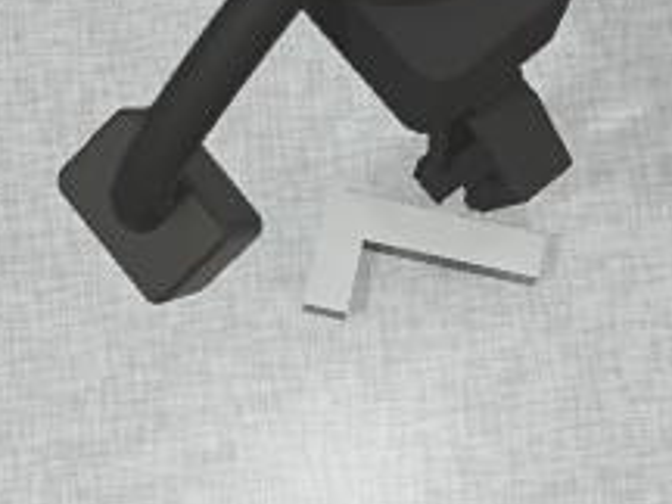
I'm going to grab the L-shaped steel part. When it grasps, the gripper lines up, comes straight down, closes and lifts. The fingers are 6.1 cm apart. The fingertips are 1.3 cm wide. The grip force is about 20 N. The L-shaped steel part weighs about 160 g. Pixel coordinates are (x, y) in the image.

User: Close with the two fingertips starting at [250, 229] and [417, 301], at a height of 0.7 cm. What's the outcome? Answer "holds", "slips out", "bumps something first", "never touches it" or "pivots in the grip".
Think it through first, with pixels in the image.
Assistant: Way in: clear.
The fingers overlap it by 0.6 cm from their tips.
Width at the pads: 1.7 cm
Once gripped, the pads press on it head-on.
Weight: about 160 g
Center of mass: [406, 247], 2.5 cm horizontally from the middle of where it's gripped
The pads can hold that.
Answer: holds
